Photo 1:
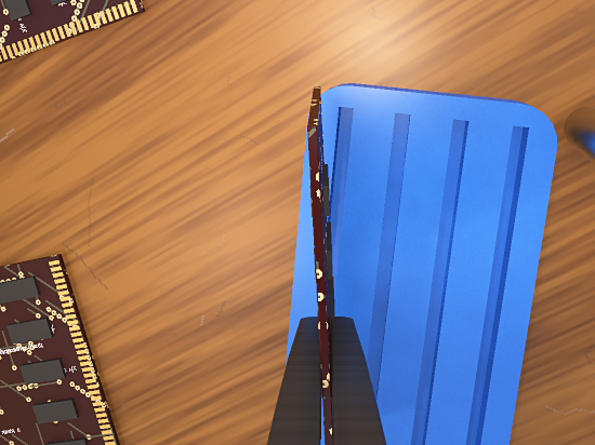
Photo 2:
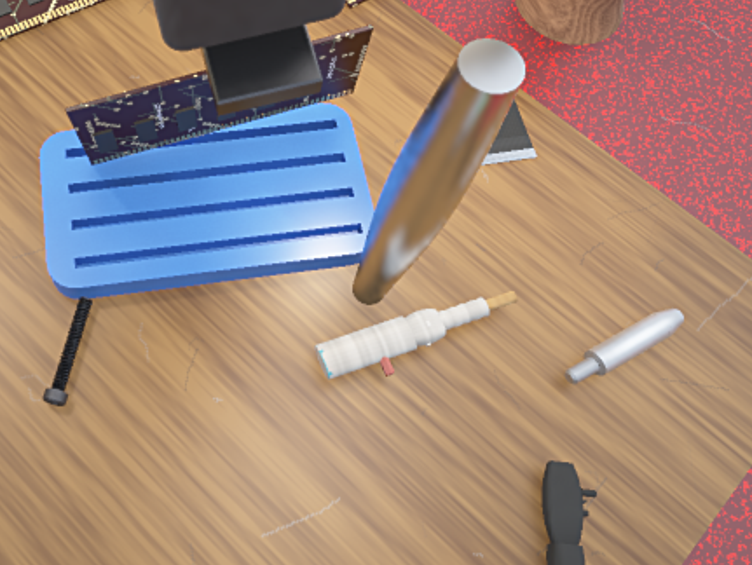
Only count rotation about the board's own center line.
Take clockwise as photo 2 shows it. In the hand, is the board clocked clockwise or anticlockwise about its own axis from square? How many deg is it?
anticlockwise, 2.7 deg
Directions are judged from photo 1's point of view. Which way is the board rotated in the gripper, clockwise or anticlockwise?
anticlockwise
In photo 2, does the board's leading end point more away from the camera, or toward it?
away
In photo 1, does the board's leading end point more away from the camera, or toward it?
away
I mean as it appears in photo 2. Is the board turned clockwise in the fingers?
no
